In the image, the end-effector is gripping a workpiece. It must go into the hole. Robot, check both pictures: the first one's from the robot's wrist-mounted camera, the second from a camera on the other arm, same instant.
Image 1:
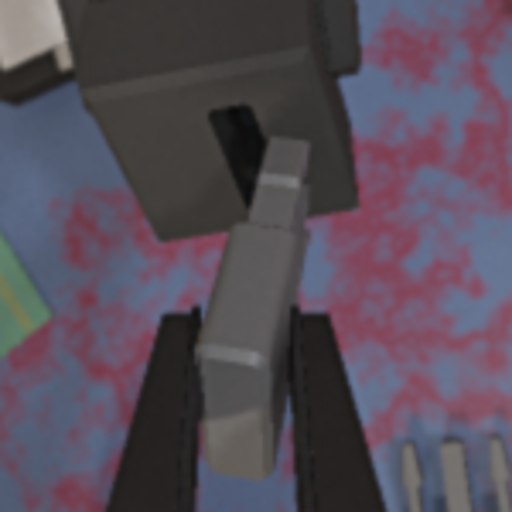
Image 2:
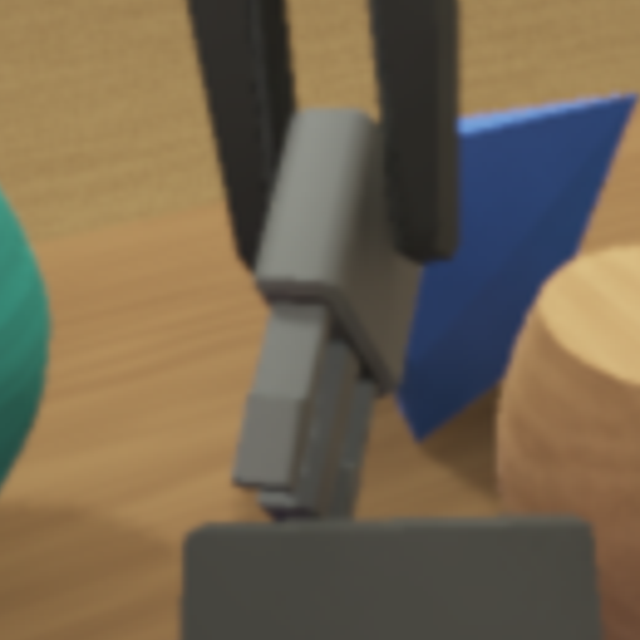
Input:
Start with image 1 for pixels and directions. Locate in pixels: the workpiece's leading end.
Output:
[290, 189]

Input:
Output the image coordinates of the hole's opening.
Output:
[248, 159]

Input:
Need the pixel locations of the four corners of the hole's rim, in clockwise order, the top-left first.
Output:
[205, 111], [250, 102], [289, 204], [247, 211]

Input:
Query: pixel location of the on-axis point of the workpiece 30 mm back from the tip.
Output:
[244, 381]

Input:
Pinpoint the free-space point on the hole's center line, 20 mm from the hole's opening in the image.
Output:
[251, 280]

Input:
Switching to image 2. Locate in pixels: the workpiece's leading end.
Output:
[291, 518]

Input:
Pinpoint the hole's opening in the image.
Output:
[357, 592]

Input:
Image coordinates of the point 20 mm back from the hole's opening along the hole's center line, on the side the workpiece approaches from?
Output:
[354, 386]

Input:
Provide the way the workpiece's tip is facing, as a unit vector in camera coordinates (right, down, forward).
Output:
[-0.18, 0.90, -0.40]

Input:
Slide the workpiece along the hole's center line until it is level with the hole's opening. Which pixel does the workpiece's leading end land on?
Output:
[290, 592]

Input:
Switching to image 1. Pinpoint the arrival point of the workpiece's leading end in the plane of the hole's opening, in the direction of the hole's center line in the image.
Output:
[288, 151]

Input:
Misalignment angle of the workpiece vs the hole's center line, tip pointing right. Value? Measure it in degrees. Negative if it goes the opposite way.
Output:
+12.7

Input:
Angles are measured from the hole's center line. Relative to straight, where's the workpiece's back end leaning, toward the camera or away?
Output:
It's leaning toward the camera.

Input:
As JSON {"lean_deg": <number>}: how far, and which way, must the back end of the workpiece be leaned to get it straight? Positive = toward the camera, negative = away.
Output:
{"lean_deg": -3.5}

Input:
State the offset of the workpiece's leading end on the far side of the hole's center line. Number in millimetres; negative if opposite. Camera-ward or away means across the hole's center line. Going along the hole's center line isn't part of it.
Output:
-1.6

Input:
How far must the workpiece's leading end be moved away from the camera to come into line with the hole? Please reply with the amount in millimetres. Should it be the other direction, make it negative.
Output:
+1.6

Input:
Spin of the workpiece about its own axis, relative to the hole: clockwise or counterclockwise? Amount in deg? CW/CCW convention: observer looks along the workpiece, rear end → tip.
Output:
clockwise, 12.3 deg

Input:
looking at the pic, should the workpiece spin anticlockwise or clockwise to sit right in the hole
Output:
anticlockwise

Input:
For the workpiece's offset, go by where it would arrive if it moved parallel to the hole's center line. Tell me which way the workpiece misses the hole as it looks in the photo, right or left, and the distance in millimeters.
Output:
Right, 5.6 millimeters

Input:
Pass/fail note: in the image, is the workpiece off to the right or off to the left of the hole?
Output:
Off to the right

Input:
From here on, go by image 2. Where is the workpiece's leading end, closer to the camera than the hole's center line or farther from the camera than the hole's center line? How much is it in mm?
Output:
closer, 0.1 mm

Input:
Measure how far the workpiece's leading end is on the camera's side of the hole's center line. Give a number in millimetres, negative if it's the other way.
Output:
+0.1

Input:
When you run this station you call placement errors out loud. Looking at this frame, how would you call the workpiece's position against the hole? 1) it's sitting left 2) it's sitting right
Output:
1

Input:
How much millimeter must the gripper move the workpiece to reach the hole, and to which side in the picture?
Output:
5.8 mm to the right
